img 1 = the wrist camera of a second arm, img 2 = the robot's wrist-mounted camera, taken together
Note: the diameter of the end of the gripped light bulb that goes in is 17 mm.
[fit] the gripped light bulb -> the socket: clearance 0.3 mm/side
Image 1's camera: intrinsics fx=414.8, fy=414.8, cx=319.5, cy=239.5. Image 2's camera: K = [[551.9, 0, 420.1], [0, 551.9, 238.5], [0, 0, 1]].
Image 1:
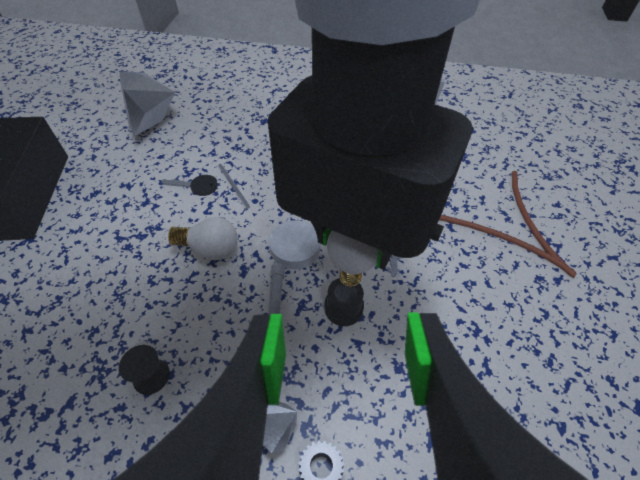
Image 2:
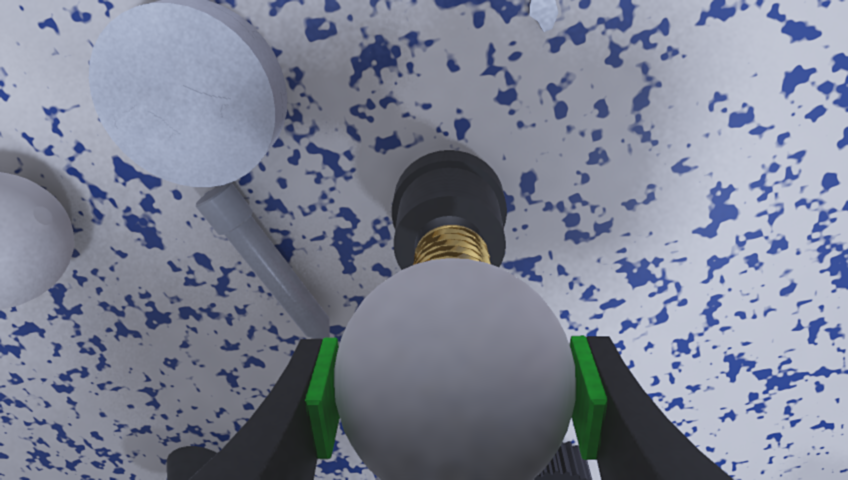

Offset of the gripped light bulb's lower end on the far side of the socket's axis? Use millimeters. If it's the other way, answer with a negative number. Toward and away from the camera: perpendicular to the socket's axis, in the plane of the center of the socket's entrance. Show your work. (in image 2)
Image 2: leading end at (451, 256), socket at (449, 247)
Image 1: leading end at (350, 277), socket at (345, 292)
Let g be the gap along the axis, d the offset away from image 2's camera, and s the offset to the right in image 2
s ≈ 0.5 mm
In image 2 it looks 2.1 mm out along the axis: 0.5 g + 0.87 d = 2.1
In image 1 it looks 11.6 mm out along the axis: 0.5 g - 0.82 d - 0.29 s = 11.6
Solving: g = 14.1 mm, d = -5.7 mm
Final answer: -5.7
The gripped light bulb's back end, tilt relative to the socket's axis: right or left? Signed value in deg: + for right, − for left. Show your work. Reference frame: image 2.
Leading end at (451, 256)
50 mm back along its center line: (454, 429)
If it were straight, that would be at (455, 436)
The difference has a component of 0.6 px left
At about 6.99 px/mm, that's 0.6 / 6.99 = 0.1 mm
Its back end leans asin(0.1 / 50) = 0° that way
Final answer: 0
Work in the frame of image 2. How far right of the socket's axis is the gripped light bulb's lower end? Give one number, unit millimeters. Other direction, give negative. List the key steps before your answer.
Leading end at (451, 256), socket at (449, 247)
Gap along the axis ≈ 14.1 mm
Pushed straight in, it lands at (450, 227)
Its miss has a component of 1.8 px right
Scale that way ≈ 4.04 px/mm
Offset = 1.8 / 4.04 = 0.4 mm
Final answer: 0.4
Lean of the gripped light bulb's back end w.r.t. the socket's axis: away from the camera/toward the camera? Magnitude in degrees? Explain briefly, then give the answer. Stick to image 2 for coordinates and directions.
If it were straight, the gripped light bulb would be seen about 31° from end-on
It's seen about 29° from end-on
Its back end leans 31 - 29 = 2° toward the camera, so its leading end points away from the camera
Final answer: Toward, 2°
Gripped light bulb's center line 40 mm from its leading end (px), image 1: (354, 245)
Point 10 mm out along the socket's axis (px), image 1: (346, 286)
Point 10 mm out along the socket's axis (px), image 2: (449, 268)
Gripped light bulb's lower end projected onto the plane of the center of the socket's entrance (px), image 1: (349, 287)
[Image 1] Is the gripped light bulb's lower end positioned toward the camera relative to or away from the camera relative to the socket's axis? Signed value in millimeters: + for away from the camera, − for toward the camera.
5.2
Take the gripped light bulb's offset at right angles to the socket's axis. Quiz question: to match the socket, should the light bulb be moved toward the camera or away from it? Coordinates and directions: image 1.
Toward it
